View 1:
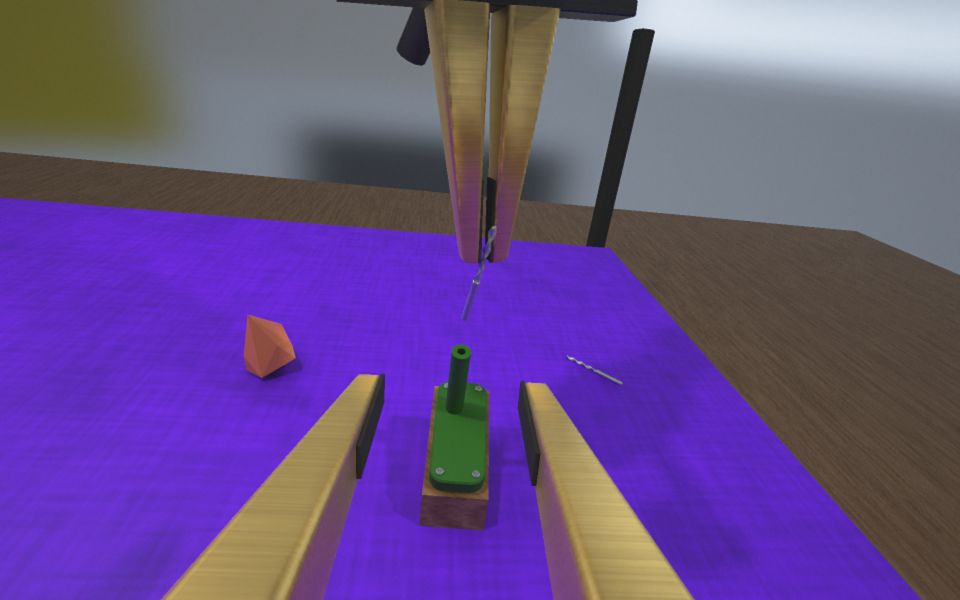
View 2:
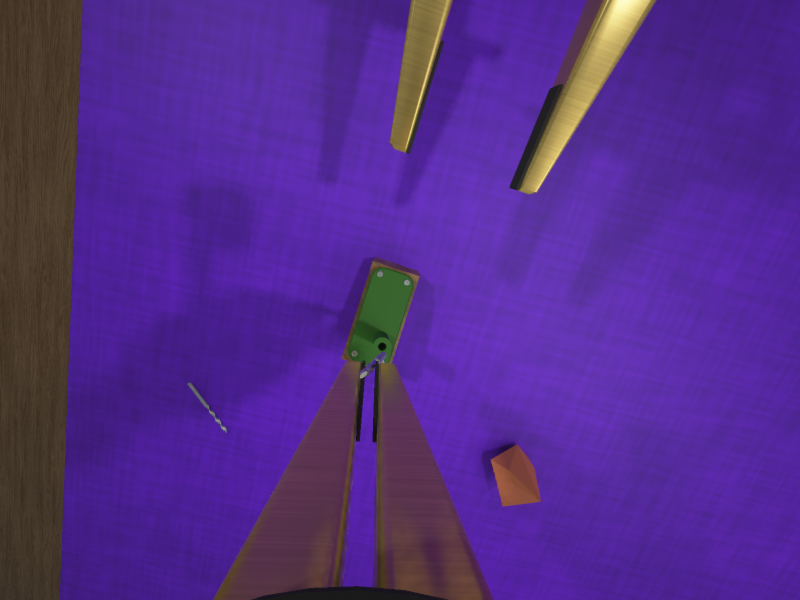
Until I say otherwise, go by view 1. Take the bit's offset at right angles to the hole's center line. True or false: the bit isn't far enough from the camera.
False
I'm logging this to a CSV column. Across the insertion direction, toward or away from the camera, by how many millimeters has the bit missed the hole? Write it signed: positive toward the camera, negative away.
-1.6
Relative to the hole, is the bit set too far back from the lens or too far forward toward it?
Too far back from the lens, 1.6 mm.
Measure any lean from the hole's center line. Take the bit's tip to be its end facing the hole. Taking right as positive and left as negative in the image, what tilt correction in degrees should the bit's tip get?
8°
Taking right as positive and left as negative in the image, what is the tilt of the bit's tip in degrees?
-8°
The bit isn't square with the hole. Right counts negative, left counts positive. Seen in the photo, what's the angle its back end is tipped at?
-8°
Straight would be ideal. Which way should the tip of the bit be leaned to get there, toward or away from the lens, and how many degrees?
Away from the lens, 3°
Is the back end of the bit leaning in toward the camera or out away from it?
away
